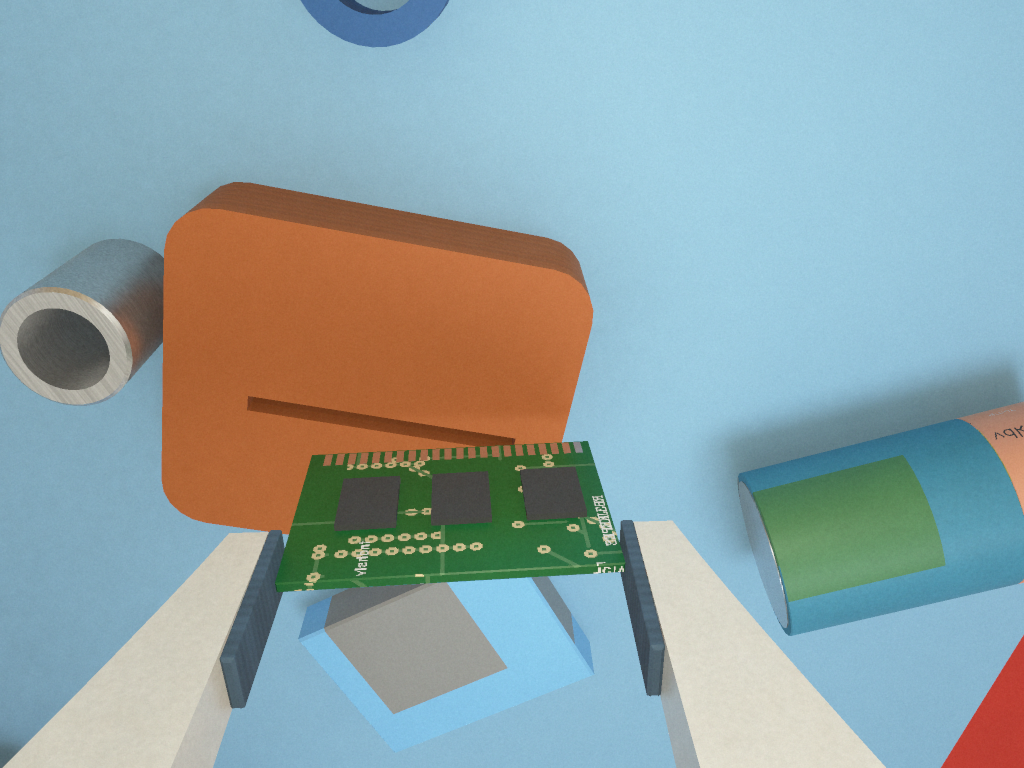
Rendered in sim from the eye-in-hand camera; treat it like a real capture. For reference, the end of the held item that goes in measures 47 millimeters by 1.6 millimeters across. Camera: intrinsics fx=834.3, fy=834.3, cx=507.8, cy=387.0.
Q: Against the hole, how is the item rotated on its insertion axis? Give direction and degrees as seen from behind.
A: Anticlockwise 12°

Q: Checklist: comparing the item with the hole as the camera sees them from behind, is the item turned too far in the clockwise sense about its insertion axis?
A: No

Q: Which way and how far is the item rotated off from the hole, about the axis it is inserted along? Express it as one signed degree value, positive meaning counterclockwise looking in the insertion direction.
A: +12°

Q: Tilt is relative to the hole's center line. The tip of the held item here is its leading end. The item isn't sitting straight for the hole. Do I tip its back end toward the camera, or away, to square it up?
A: Away

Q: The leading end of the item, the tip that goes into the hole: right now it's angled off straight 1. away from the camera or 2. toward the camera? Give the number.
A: 1

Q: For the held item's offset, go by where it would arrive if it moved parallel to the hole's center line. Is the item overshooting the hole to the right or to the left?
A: right

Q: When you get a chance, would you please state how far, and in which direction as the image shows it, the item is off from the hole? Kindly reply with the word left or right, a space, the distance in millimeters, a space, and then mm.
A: right 12.5 mm

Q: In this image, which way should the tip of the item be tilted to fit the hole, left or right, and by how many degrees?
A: Right, 2 degrees

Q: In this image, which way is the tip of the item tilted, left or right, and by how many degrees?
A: Left, 2 degrees
